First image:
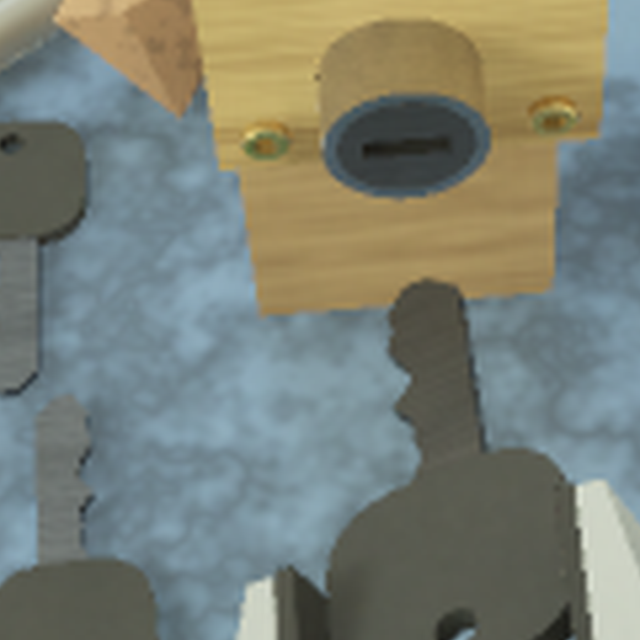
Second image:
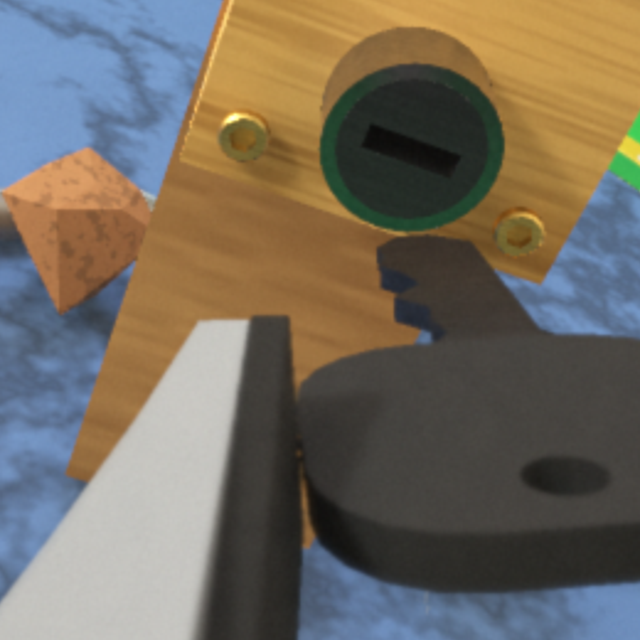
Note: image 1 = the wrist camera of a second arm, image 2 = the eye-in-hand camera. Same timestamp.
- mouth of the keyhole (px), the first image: x=406, y=147
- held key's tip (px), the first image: x=418, y=289
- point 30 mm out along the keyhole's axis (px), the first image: x=432, y=392
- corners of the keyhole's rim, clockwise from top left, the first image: x=361, y=142, x=451, y=135, x=452, y=151, x=362, y=158
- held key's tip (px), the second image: x=412, y=245
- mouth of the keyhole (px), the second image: x=411, y=151
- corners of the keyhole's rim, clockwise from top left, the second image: x=370, y=123, x=461, y=155, x=450, y=178, x=360, y=146
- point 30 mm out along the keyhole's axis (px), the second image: x=427, y=323
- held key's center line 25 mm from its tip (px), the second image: x=473, y=348
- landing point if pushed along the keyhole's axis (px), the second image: x=405, y=156
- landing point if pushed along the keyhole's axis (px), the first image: x=404, y=151
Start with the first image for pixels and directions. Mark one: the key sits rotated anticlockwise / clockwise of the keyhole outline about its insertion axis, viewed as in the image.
anticlockwise
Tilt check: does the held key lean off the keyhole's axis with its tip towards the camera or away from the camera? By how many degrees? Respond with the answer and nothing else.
16 deg away
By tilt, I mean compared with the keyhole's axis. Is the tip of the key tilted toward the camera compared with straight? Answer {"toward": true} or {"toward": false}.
{"toward": false}
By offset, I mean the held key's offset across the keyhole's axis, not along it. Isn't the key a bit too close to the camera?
No
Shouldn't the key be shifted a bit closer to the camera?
Yes
